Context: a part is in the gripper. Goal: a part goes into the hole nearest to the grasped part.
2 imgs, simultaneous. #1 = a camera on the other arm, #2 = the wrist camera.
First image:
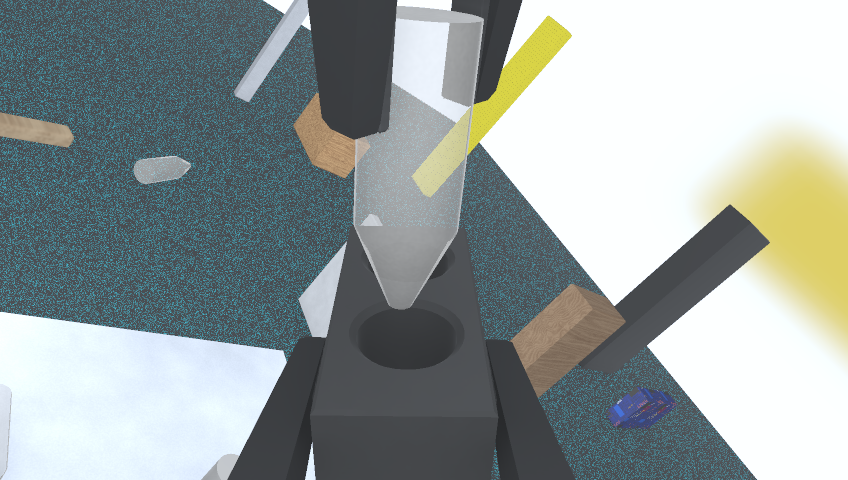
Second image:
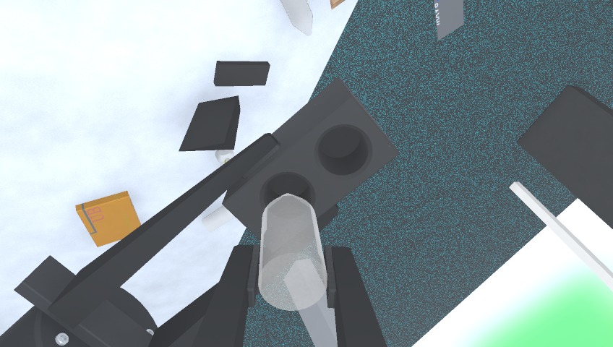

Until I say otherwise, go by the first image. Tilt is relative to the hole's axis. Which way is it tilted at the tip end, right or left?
left
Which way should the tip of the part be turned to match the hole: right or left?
Right
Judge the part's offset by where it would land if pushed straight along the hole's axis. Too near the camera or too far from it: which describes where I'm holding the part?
Too far from it.
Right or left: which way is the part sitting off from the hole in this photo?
left
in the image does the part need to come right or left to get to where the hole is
right
